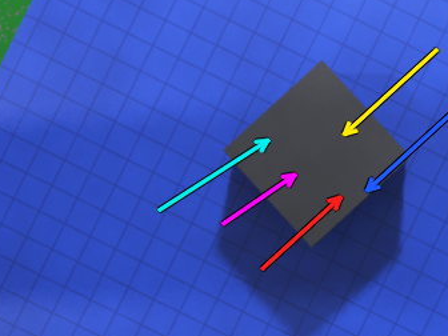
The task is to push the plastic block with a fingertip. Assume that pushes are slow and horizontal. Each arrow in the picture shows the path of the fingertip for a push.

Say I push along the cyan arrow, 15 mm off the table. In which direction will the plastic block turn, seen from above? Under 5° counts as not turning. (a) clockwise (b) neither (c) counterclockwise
a
